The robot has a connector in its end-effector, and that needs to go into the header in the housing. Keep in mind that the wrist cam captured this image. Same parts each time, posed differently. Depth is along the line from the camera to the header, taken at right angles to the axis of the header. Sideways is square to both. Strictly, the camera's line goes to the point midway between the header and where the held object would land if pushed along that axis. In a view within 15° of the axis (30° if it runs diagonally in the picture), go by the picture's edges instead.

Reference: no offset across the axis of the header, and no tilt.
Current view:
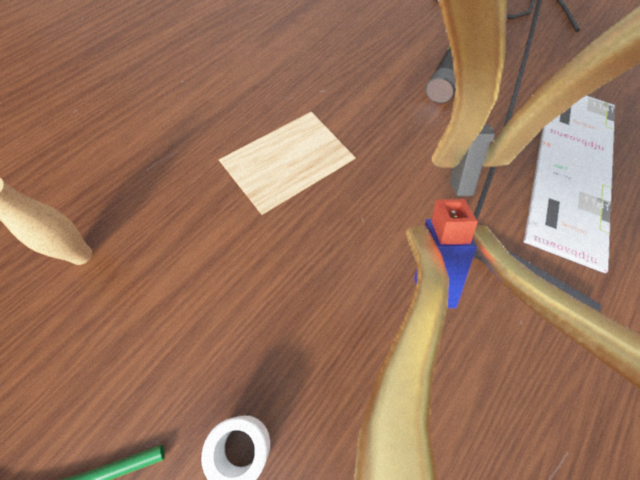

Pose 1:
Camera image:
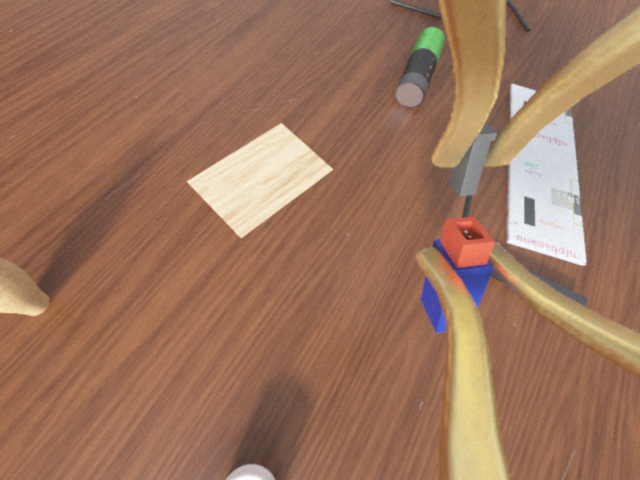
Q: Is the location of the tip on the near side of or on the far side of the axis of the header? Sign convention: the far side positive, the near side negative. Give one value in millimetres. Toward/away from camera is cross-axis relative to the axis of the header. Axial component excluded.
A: 7.7
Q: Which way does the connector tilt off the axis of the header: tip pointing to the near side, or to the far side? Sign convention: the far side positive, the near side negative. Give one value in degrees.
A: 0
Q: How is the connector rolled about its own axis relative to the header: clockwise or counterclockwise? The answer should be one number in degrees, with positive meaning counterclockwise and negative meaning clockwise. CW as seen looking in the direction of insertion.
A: 2
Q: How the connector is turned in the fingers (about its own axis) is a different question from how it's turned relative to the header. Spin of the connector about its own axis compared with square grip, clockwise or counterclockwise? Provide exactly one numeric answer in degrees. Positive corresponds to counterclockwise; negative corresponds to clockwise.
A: 10
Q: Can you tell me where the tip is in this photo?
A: (461, 189)
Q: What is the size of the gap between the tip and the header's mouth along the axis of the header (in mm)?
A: 8.5 mm
